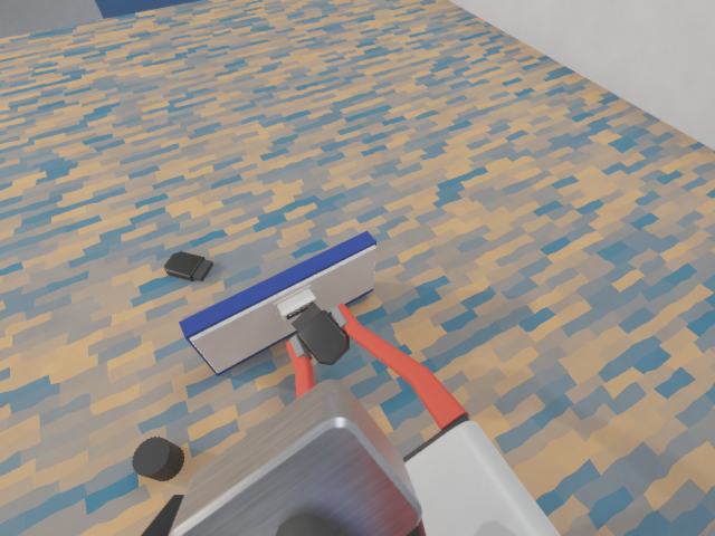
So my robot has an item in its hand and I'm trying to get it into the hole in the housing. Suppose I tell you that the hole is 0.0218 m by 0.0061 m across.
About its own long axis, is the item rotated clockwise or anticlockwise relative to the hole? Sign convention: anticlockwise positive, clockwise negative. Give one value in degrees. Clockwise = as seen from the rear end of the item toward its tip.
20
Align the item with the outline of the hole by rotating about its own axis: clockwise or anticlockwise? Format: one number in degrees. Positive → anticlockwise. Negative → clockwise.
-20
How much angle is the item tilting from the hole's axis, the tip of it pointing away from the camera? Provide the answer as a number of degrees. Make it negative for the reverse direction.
-3
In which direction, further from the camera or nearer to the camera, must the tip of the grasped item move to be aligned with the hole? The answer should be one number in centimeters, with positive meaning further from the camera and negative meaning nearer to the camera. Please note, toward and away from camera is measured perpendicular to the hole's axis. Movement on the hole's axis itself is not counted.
0.37
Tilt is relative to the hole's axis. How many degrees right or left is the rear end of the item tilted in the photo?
8° right.
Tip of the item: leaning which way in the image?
Left
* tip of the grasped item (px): (303, 313)
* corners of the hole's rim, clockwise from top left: (286, 315), (313, 301), (314, 305), (287, 320)
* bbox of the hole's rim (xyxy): [286, 301, 314, 320]
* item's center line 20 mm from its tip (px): (321, 334)
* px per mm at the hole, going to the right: 1.4
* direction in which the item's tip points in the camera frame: [-0.65, -0.63, 0.42]
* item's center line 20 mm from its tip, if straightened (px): (317, 336)
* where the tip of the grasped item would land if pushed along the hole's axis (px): (299, 308)
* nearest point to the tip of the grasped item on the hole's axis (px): (304, 316)
